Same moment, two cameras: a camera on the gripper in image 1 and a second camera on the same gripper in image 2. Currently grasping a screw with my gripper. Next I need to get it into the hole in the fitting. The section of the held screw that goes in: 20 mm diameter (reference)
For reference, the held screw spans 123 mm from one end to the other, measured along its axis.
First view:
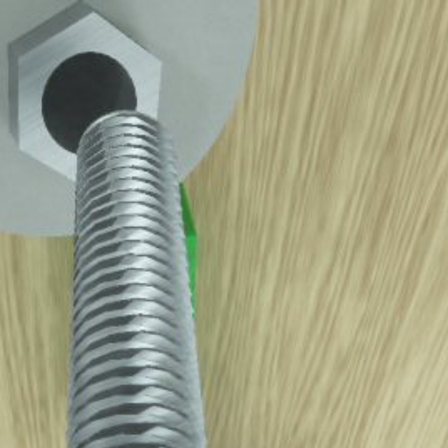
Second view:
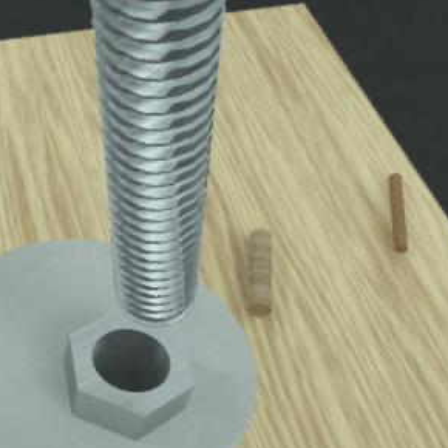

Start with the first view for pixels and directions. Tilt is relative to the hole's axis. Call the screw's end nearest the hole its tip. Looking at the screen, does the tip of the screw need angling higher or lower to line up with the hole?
Lower
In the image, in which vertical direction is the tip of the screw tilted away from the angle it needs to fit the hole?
Up
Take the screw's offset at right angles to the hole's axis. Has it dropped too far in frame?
Yes
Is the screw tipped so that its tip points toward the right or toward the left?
Its tip points toward the right.
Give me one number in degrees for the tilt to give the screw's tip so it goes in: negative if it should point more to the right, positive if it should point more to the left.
+16°
